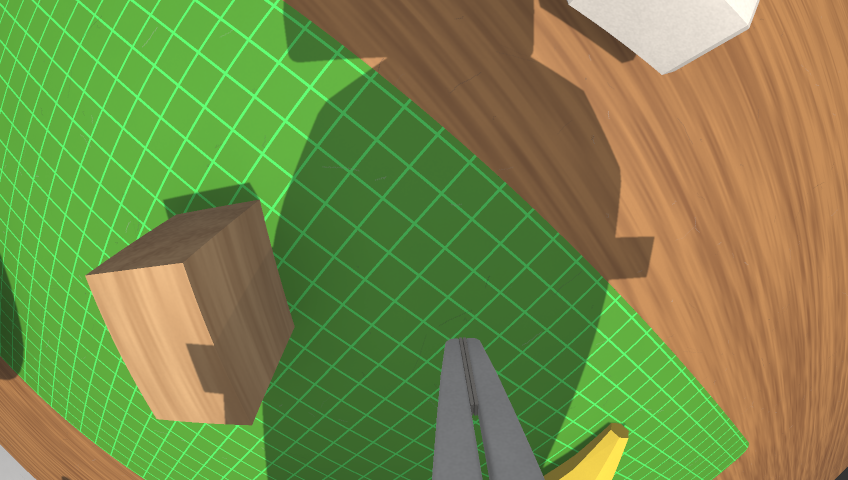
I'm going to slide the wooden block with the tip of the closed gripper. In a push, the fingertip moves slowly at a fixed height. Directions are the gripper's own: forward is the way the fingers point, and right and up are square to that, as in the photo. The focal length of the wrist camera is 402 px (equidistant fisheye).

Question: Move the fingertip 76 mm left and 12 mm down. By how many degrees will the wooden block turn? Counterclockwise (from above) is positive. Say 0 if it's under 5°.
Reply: -38

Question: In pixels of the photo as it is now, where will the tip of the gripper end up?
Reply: (224, 369)

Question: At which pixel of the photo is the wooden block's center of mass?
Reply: (203, 307)

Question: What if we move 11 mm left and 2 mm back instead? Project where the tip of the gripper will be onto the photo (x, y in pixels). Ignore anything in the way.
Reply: (423, 348)
